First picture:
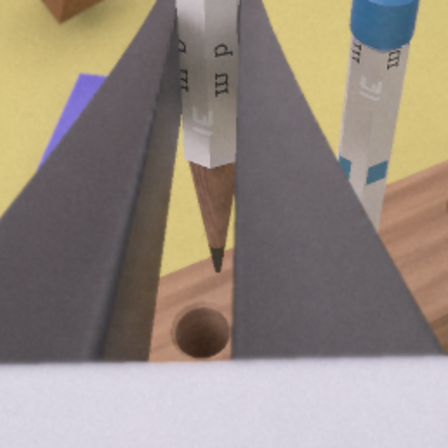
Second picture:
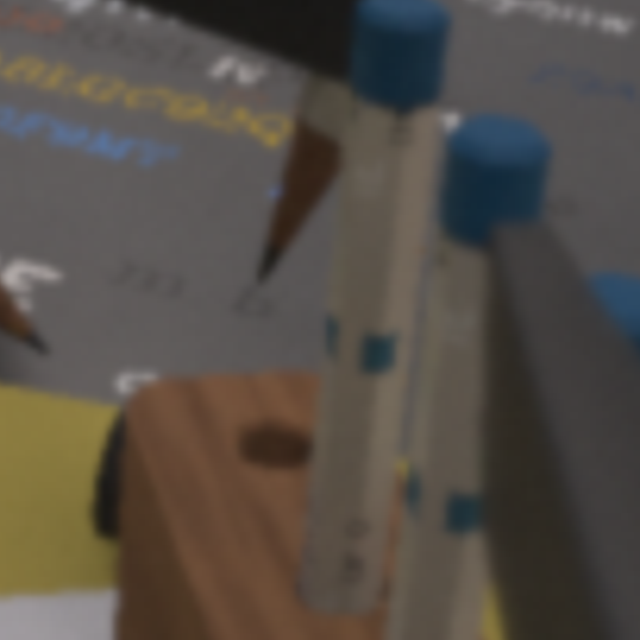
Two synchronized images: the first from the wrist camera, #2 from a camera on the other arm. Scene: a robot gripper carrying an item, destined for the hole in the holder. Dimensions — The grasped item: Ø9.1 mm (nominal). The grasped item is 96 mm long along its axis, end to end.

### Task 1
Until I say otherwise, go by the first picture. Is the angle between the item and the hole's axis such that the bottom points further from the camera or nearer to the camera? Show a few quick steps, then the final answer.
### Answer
If it were straight, the item would be seen about 33° from end-on
It's seen about 50° from end-on
Its back end leans 50 - 33 = 17° further from the camera, so its bottom points nearer to the camera
So: nearer
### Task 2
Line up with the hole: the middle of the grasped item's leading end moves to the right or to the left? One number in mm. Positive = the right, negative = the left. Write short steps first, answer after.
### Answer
Bottom at (218, 270), hole at (202, 330)
Gap along the axis ≈ 22.4 mm
Pushed straight in, it lands at (220, 346)
Its miss has a component of 16.7 px to the right
Scale that way ≈ 5.87 px/mm
Offset = 16.7 / 5.87 = 2.8 mm
So: -2.8
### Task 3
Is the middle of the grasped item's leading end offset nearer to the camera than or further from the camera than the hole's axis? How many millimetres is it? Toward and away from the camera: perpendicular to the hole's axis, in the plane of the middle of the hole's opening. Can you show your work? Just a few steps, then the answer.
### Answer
The first picture: bottom at (218, 270), hole at (202, 330)
The second picture: bottom at (260, 281), hole at (275, 443)
Let g be the gap along the axis, d the offset away from the first picture's camera, and s the offset to the right in the first picture
s ≈ 2.9 mm
In the first picture it looks 8.3 mm out along the axis: 0.5 g + 0.87 d - 0.02 s = 8.3
In the second picture it looks 17.8 mm out along the axis: 0.85 g - 0.05 d - 0.52 s = 17.8
Solving: g = 22.5 mm, d = -3.3 mm
So: 3.3 mm nearer
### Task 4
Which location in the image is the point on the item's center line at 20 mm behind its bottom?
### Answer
(214, 159)
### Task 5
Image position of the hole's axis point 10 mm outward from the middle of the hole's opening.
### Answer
(201, 298)
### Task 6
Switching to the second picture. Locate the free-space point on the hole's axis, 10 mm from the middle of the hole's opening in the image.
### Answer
(282, 369)
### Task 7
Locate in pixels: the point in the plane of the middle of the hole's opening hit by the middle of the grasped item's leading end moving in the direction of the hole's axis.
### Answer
(245, 452)
